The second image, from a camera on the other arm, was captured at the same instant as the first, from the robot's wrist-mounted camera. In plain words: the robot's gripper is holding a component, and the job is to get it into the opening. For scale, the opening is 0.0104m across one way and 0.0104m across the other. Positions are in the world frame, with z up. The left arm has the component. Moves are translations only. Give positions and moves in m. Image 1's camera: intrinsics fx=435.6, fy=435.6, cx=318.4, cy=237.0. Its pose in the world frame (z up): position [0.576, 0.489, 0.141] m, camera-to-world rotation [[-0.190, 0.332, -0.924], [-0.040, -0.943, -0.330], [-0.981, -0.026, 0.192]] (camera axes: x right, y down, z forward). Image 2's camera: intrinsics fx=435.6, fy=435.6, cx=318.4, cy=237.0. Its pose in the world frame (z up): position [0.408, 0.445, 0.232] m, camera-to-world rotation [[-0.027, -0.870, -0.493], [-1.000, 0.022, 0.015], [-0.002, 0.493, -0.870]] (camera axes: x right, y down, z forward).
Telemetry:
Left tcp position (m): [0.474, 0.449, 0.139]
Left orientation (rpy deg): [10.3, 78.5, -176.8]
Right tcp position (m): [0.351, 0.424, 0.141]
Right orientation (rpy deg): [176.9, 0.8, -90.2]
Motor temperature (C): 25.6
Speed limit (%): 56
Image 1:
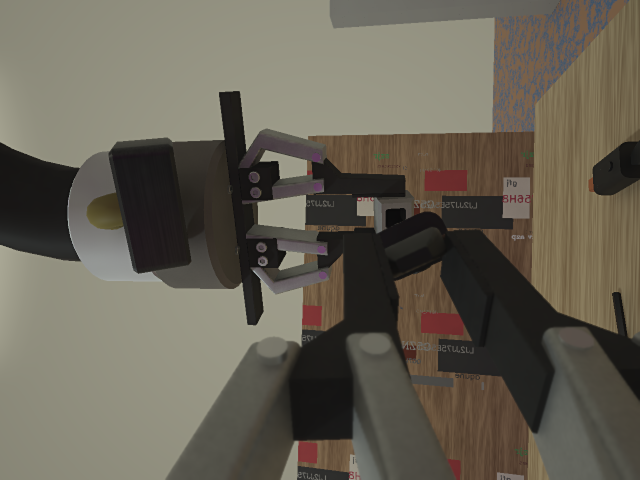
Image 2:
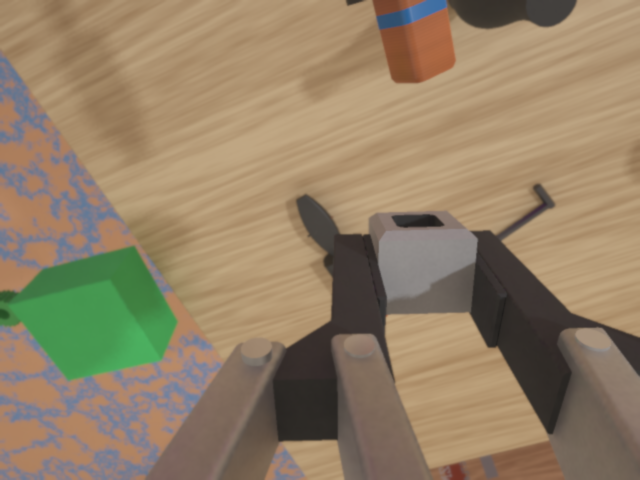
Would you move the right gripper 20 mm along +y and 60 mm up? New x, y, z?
[0.351, 0.444, 0.201]
